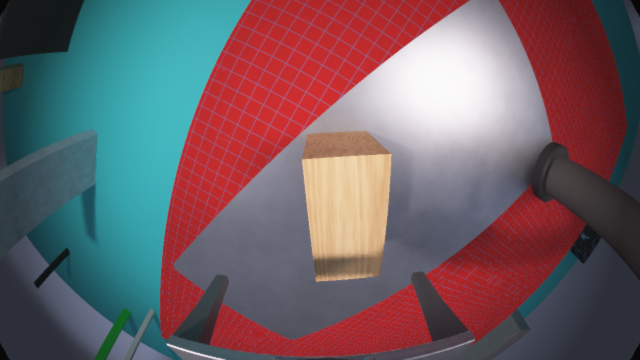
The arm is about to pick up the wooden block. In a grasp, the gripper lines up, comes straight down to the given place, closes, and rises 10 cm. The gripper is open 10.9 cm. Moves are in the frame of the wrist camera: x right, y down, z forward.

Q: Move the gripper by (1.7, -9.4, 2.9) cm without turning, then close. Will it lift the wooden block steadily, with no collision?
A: No

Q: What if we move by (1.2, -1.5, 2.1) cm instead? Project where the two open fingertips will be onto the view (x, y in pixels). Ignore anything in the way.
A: (254, 246) and (418, 241)

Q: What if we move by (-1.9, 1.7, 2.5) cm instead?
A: (219, 282) and (371, 285)

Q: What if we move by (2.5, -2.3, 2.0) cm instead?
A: (273, 235) and (436, 228)

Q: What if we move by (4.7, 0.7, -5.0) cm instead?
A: (300, 352) and (520, 305)

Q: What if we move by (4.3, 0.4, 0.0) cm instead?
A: (300, 289) and (468, 271)

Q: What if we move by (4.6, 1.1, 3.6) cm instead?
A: (307, 275) and (444, 263)

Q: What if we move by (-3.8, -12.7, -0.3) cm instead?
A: (177, 74) and (348, 57)

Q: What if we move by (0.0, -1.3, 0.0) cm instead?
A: (225, 258) and (414, 255)
